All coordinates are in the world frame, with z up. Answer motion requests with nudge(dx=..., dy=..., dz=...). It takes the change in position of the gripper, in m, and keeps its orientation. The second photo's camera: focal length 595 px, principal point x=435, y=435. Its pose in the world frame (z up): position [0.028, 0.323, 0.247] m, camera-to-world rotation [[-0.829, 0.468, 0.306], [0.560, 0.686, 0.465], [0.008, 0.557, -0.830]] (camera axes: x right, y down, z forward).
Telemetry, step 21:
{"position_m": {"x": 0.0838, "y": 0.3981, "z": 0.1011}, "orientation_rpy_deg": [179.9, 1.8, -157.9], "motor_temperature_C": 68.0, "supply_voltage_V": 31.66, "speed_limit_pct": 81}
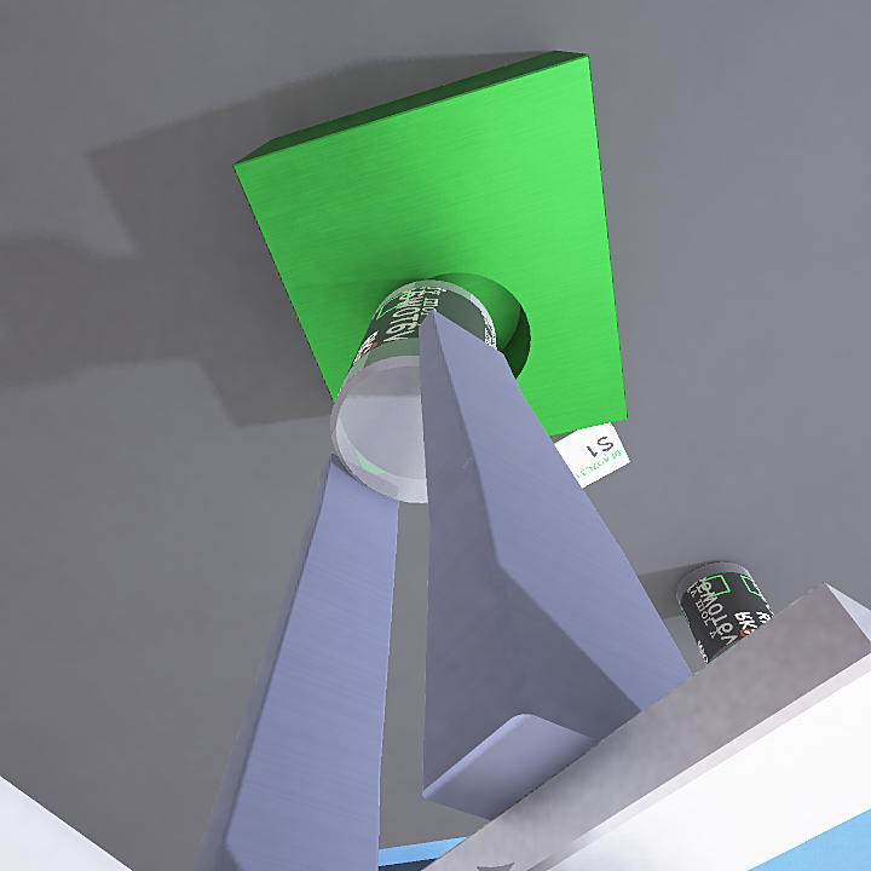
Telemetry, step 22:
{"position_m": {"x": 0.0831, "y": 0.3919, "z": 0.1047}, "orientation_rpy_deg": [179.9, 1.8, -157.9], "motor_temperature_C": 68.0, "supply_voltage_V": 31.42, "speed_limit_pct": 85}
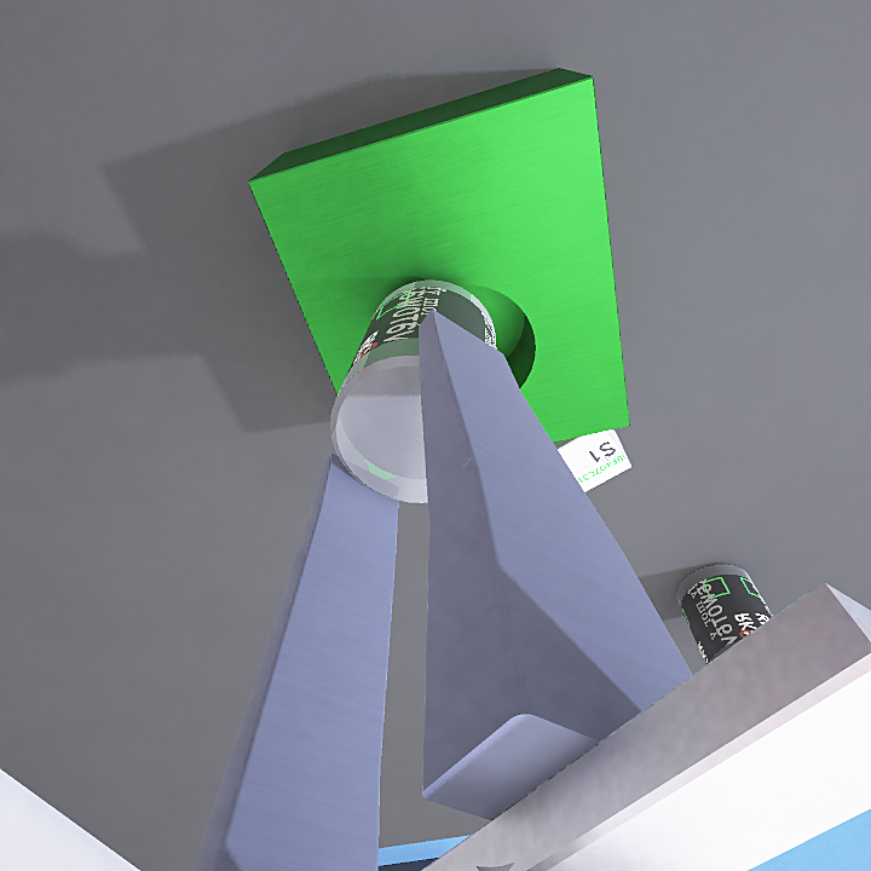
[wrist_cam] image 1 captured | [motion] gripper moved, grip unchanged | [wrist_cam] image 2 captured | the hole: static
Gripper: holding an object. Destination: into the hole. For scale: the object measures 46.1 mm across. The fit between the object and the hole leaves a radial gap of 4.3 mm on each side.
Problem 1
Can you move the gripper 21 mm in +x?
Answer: nudge(dx=0.0210, dy=0.0000, dz=0.0000)
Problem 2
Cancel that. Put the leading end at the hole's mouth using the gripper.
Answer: nudge(dx=-0.0054, dy=0.0135, dz=-0.0056)
